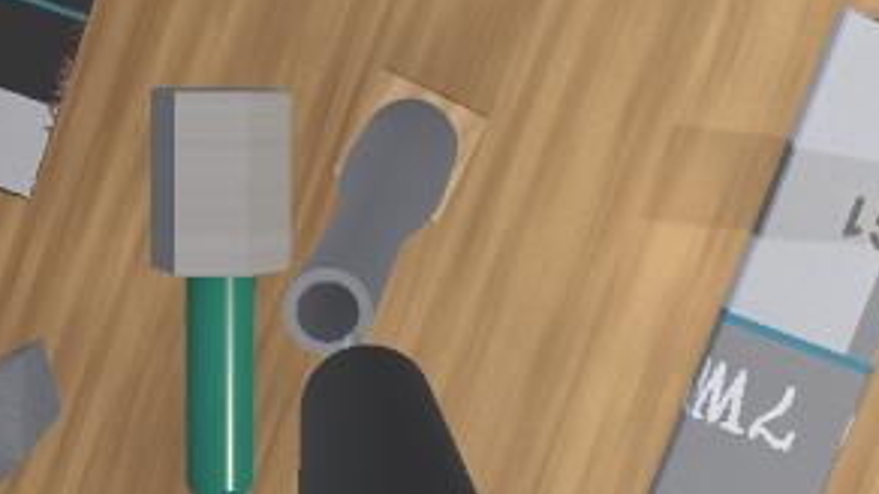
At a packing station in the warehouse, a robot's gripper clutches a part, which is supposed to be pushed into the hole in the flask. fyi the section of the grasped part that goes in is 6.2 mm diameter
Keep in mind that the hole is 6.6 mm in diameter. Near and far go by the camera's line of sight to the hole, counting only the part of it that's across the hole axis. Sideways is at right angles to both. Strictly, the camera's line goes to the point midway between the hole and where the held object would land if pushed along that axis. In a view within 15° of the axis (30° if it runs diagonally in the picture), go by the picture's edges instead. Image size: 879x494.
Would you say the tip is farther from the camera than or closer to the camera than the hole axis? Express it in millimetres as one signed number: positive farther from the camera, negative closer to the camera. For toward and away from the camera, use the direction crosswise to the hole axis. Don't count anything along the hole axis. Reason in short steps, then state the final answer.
Tip at (352, 339), hole at (327, 311)
Gap along the axis ≈ 0.3 mm
Pushed straight in, it lands at (352, 338)
Its miss has a component of 13.7 px farther from the camera
Scale that way ≈ 9.39 px/mm
Offset = 13.7 / 9.39 = 1.5 mm
Answer: 1.5

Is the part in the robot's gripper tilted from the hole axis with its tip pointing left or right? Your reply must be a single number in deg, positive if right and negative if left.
-4

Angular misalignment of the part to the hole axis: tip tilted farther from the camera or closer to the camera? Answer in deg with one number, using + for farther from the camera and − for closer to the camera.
10

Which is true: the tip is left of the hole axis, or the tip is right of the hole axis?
right
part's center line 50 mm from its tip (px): (371, 431)
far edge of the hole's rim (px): (315, 339)
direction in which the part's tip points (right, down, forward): [-0.07, -0.05, 1.00]
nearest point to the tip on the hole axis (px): (327, 312)
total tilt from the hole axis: 11°
